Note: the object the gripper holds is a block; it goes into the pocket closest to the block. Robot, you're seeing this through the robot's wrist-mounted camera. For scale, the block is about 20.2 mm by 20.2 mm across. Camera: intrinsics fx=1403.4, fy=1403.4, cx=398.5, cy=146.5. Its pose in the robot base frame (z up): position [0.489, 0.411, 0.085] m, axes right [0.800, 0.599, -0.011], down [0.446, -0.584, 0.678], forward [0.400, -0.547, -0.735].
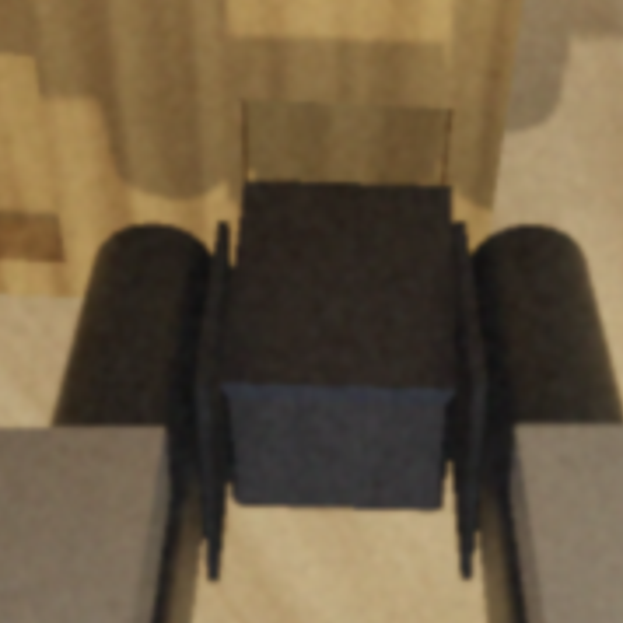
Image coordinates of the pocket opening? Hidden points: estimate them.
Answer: (344, 180)
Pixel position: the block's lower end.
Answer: (348, 242)
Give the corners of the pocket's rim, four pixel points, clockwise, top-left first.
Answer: (240, 98), (453, 108), (438, 253), (245, 245)
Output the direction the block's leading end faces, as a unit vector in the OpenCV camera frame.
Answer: [0.01, -0.73, 0.69]
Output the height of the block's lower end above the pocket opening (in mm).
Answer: 8.3
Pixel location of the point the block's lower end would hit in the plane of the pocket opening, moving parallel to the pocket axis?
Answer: (351, 185)
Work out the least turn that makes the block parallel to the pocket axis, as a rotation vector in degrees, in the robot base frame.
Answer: [-3, -2, 0]
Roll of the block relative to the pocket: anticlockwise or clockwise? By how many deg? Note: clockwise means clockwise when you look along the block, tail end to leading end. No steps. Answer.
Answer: 1.3° anticlockwise
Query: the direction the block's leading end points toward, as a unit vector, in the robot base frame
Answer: [-0.04, 0.06, -1.00]
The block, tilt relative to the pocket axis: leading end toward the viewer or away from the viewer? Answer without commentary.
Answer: toward
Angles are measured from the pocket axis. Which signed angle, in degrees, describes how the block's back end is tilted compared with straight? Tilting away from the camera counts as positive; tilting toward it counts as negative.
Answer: +3.9°
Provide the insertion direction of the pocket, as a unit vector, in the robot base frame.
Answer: [0.00, 0.00, -1.00]
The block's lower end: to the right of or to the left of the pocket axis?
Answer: right
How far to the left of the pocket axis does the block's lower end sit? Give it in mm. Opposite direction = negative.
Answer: -0.8
